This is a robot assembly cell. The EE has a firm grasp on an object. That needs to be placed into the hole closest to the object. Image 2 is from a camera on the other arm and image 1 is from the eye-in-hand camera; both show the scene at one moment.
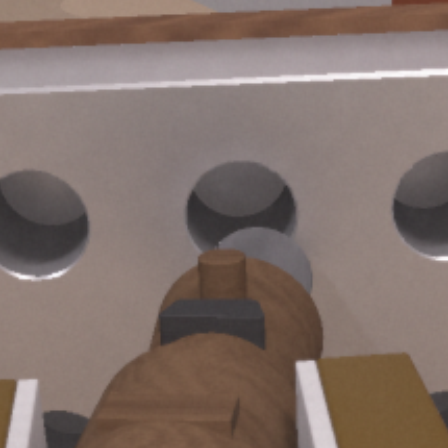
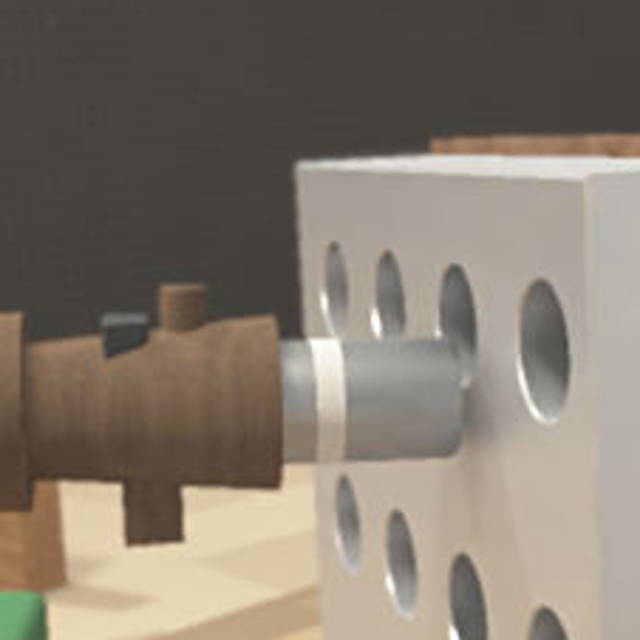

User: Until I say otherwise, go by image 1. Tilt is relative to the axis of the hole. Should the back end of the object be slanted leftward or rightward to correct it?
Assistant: It should be slanted rightward.
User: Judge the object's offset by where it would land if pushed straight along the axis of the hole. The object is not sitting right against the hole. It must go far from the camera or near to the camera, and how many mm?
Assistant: Near to the camera, by 8.9 mm.
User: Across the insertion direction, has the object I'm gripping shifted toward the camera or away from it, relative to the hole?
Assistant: It has shifted away from the camera.
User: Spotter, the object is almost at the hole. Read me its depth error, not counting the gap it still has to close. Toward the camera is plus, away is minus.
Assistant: -8.9 mm
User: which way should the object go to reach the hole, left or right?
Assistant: left
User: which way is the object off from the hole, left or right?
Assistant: right
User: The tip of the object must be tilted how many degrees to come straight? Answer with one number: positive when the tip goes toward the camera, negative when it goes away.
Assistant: +2°
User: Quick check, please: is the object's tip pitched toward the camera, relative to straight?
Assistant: No
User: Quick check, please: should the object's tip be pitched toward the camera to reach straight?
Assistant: Yes
